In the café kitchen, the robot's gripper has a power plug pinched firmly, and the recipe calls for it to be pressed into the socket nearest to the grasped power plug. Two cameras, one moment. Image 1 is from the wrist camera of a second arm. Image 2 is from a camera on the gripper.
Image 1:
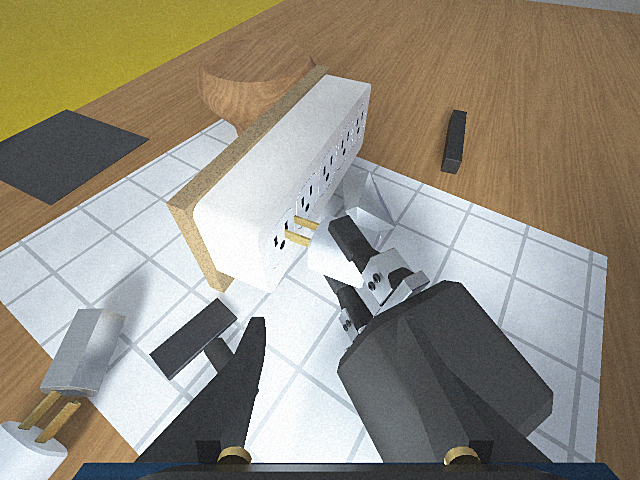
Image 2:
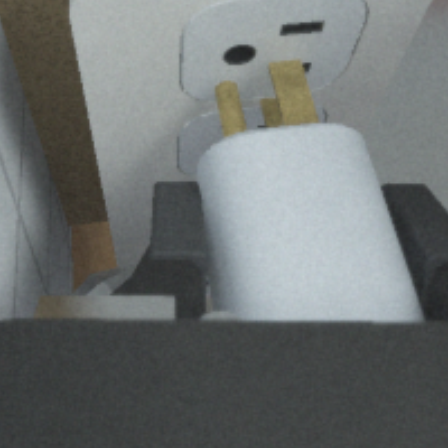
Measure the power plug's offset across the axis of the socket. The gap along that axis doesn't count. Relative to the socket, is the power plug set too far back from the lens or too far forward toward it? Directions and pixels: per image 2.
Too far back from the lens, 8.1 mm.
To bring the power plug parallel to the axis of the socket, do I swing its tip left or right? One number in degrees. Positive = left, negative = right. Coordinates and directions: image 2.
0
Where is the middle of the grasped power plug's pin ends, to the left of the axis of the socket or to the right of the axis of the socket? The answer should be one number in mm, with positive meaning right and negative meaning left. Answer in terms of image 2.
-4.5
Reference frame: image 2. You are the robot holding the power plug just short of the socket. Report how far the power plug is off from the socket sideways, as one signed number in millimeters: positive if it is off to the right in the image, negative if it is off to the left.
-4.5 mm
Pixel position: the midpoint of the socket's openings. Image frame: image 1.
[281, 239]
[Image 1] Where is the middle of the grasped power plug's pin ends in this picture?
[290, 231]
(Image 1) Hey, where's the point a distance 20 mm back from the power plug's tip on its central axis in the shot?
[319, 241]
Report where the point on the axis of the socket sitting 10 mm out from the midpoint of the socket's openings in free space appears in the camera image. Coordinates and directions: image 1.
[296, 244]
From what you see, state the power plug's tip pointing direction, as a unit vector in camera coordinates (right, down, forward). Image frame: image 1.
[-0.91, -0.33, 0.25]
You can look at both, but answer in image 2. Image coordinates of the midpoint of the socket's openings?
[269, 52]
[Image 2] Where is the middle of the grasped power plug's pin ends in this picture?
[254, 83]
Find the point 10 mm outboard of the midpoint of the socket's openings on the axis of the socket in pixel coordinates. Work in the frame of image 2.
[281, 95]
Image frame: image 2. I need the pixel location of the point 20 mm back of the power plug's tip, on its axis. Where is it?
[275, 171]
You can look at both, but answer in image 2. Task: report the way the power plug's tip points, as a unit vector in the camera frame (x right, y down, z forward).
[-0.12, -0.82, 0.55]
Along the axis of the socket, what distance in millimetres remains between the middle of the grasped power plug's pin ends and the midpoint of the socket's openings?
0.6 mm
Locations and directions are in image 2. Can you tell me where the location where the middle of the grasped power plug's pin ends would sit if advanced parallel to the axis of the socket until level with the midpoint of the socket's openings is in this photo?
[253, 80]
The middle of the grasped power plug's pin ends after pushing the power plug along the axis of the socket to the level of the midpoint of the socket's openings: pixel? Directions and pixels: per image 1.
[289, 230]
